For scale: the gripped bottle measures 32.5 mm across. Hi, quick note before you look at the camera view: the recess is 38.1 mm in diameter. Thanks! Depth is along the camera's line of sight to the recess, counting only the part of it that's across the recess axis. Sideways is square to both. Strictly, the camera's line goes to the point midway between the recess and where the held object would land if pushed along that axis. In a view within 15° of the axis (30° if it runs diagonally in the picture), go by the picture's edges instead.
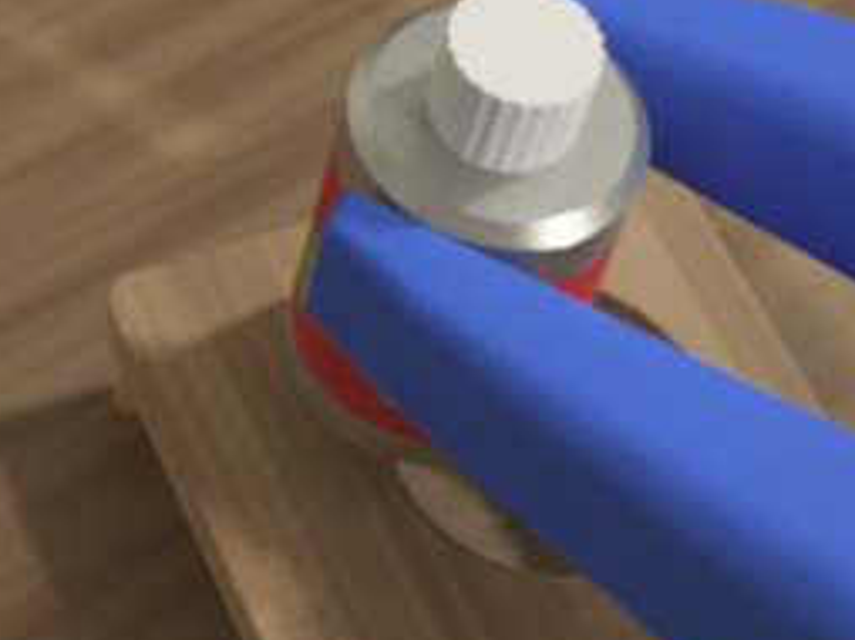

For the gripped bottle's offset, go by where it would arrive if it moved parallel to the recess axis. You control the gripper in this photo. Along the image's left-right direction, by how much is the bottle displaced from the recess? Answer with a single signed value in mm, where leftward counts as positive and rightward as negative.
+17 mm
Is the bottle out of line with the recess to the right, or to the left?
left
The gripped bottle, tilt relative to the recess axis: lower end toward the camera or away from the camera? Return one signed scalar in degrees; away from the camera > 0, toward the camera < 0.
0
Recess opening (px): (547, 423)
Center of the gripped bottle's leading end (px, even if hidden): (417, 353)
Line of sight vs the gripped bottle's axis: 33°
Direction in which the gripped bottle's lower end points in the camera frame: [-0.08, 0.62, 0.78]
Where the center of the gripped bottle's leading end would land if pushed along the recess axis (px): (409, 377)
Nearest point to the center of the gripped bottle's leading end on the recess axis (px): (557, 399)
